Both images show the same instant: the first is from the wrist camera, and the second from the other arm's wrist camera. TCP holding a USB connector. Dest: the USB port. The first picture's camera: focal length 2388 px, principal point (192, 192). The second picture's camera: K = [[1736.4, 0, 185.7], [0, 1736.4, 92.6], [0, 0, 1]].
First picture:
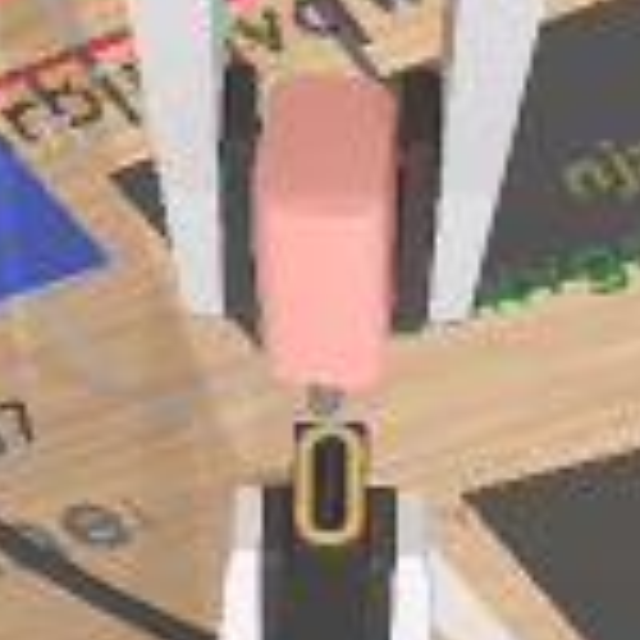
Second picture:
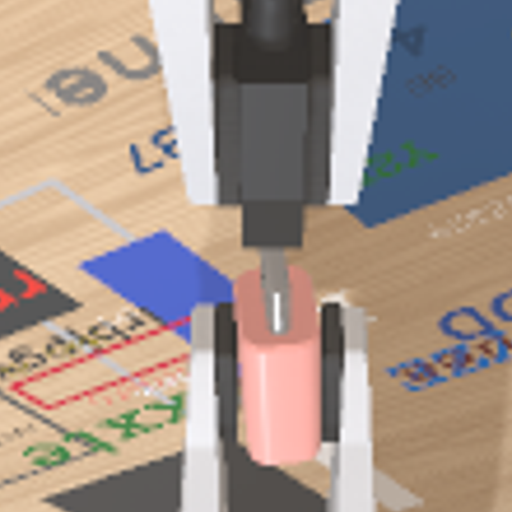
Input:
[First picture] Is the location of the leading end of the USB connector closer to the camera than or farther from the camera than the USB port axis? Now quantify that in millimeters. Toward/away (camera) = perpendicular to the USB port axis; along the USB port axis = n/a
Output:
Farther, 2 mm

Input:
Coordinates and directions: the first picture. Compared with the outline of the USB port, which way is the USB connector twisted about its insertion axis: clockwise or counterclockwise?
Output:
It's twisted clockwise.

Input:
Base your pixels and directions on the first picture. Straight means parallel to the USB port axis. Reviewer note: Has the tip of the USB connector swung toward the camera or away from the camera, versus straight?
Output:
The tip has swung 5° away from the camera.

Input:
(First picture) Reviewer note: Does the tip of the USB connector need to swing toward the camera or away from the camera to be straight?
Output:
The tip needs to swing 5° toward the camera.

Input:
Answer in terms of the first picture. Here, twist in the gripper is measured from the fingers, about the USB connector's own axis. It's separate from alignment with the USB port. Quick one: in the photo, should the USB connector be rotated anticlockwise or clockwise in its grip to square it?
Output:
It should be rotated anticlockwise in its grip.

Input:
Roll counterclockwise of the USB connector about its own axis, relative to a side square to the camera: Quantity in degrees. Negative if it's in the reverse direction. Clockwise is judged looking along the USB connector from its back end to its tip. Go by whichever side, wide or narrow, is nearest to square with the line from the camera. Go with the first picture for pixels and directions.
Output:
-10
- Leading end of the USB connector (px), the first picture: (330, 369)
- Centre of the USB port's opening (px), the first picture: (329, 483)
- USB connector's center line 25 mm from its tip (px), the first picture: (325, 170)
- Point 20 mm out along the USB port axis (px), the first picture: (334, 324)
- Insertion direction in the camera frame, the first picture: [0.03, 0.64, 0.77]
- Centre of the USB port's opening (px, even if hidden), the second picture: (272, 202)
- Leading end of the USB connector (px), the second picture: (274, 261)
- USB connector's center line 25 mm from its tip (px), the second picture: (280, 407)
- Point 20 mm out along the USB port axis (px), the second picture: (272, 317)
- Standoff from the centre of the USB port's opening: 12 mm
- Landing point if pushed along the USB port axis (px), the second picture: (274, 188)
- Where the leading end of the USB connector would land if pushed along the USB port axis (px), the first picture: (328, 464)
